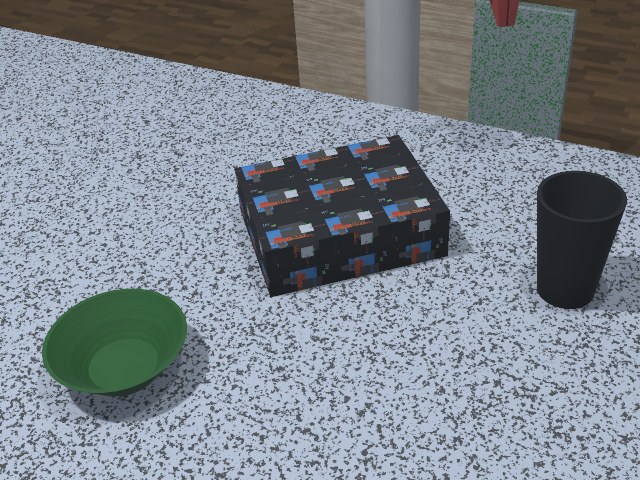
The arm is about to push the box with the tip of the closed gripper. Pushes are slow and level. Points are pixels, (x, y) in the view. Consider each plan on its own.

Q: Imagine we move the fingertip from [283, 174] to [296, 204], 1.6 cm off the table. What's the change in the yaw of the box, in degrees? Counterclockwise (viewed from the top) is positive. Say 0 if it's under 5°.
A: 8

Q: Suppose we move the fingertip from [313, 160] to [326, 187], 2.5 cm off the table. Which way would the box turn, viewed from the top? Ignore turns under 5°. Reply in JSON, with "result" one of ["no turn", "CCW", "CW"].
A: {"result": "no turn"}

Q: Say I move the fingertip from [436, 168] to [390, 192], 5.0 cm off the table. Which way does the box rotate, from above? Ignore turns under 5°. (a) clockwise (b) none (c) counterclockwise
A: a

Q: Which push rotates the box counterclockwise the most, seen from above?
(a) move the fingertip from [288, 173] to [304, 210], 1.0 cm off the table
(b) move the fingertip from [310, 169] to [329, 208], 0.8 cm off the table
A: (a)
